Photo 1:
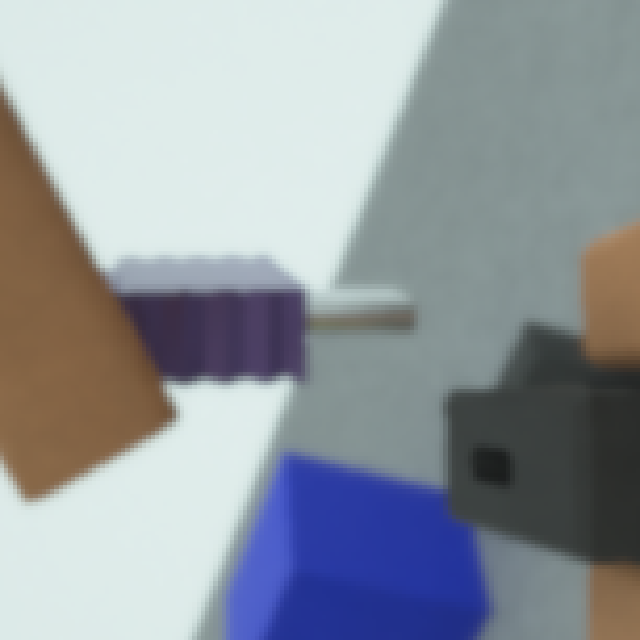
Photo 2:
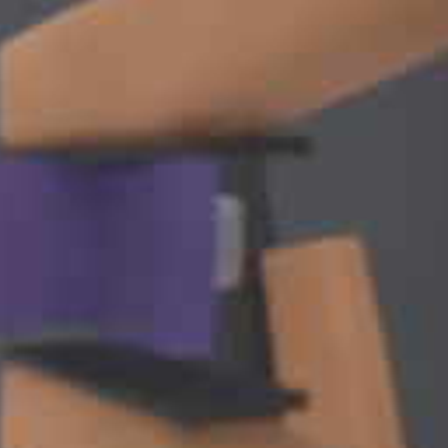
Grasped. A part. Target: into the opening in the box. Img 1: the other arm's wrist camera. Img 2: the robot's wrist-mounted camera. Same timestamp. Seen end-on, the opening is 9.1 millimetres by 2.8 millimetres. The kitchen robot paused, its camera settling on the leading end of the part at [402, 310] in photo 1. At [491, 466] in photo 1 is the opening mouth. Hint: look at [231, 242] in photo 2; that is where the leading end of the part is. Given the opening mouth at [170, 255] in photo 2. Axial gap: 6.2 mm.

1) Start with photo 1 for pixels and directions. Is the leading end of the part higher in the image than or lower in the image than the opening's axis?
Higher
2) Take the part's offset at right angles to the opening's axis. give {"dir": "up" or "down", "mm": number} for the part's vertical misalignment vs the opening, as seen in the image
{"dir": "up", "mm": 11.2}
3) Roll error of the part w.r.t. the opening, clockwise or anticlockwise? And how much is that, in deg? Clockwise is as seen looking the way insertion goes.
Clockwise, 10.8 deg
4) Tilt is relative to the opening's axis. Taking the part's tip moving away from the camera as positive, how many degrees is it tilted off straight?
-2.5°
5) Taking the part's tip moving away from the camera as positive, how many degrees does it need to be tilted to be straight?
2.5°
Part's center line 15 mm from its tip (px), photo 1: [187, 314]
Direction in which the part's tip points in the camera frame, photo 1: [0.98, -0.02, 0.19]
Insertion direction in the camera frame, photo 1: [0.97, -0.02, 0.23]
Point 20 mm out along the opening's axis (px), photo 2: [62, 267]
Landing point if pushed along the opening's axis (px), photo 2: [259, 239]
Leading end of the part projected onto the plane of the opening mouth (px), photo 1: [487, 308]
